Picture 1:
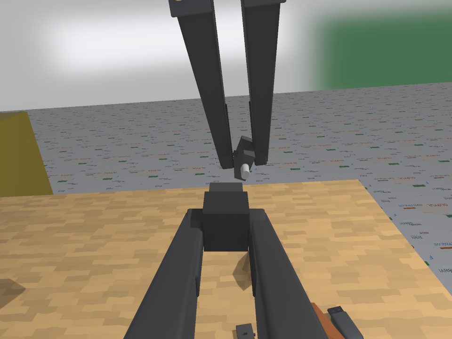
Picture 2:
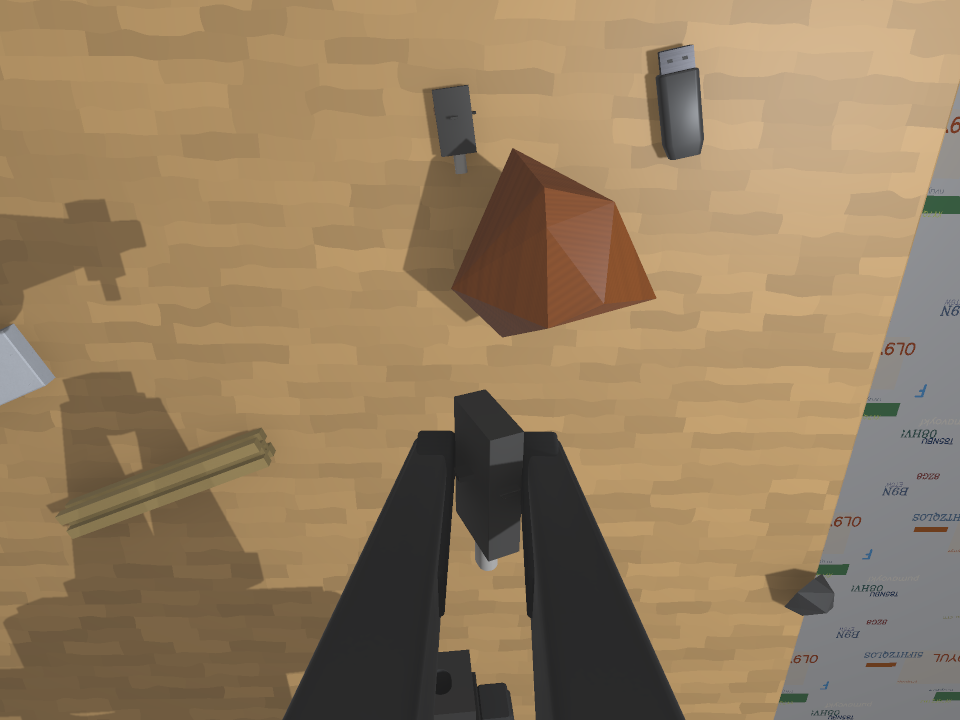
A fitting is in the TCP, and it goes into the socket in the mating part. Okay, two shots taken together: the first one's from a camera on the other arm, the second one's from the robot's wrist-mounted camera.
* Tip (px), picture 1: [245, 175]
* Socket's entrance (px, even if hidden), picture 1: [225, 197]
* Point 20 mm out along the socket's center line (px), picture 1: [225, 175]
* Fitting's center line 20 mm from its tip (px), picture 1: [243, 158]
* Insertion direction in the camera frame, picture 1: [0.00, 0.46, -0.89]
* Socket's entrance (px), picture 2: [440, 681]
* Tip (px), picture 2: [486, 561]
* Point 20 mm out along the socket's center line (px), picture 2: [438, 615]
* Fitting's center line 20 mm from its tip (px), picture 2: [486, 481]
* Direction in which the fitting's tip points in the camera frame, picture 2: [0.00, 0.88, 0.47]
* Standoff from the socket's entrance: 28.7 mm
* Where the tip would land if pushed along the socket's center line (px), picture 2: [485, 659]
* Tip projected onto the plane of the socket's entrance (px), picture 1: [249, 206]

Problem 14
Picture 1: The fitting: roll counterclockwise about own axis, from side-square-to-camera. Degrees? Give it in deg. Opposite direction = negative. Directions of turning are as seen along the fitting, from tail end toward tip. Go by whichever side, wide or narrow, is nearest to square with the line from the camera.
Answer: 26

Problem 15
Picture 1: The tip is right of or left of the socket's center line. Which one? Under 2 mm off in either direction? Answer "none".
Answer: Right

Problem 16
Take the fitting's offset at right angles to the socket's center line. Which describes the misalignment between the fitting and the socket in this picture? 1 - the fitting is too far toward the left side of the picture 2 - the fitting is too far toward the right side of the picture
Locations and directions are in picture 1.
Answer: 2

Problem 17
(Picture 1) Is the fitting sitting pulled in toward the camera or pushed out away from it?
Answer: Pushed out away from the camera, 5.2 mm.

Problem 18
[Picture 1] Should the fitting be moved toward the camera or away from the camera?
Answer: toward the camera

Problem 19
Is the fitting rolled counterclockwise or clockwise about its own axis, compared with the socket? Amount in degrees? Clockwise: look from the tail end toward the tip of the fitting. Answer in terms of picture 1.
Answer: 19 degrees counterclockwise

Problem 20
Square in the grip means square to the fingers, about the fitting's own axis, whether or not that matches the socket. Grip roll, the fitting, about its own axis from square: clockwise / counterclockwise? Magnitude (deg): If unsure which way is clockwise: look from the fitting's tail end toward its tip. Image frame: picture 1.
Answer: 26 degrees counterclockwise

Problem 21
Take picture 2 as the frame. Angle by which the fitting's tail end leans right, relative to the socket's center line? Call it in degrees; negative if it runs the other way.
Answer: 0

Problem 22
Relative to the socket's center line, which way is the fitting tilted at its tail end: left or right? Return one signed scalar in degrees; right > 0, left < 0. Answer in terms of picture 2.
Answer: 0

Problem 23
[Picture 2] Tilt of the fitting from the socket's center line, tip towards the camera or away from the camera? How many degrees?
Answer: 0 degrees

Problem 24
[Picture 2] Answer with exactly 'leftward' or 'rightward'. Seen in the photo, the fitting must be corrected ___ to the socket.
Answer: leftward

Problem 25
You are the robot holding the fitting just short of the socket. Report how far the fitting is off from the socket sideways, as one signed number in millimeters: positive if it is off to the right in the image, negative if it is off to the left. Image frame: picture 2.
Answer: +9.6 mm
